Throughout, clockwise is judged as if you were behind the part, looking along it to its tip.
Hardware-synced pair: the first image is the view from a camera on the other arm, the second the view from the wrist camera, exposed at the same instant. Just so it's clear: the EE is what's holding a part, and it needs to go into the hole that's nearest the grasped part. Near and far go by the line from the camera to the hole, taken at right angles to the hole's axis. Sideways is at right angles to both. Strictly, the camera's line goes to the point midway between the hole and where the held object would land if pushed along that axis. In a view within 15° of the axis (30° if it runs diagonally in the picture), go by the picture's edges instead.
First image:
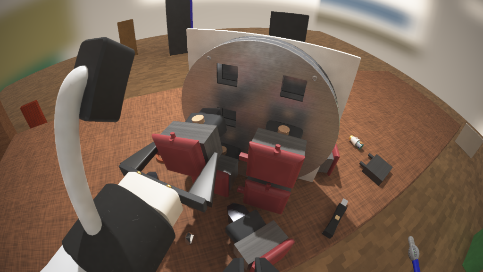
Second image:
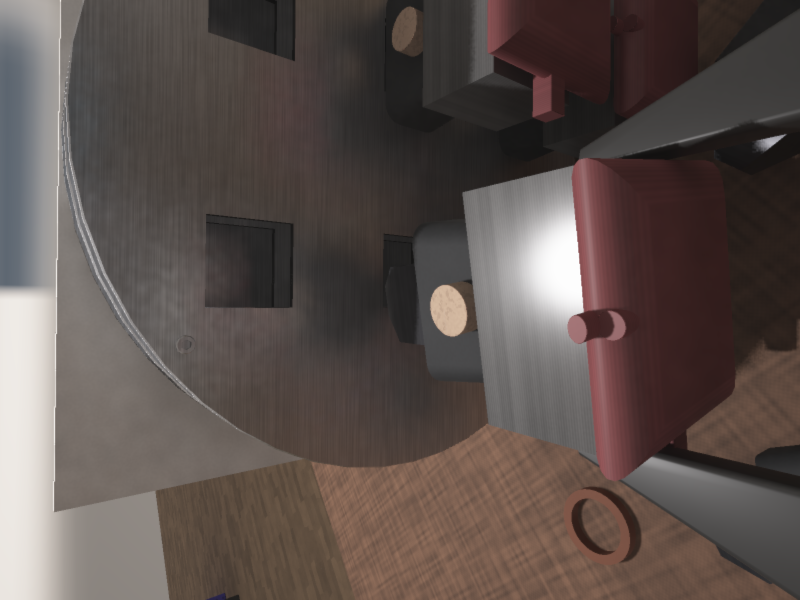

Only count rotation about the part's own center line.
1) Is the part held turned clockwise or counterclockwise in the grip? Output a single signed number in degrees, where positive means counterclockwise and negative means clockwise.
10
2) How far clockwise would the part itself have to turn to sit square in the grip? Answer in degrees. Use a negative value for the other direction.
10
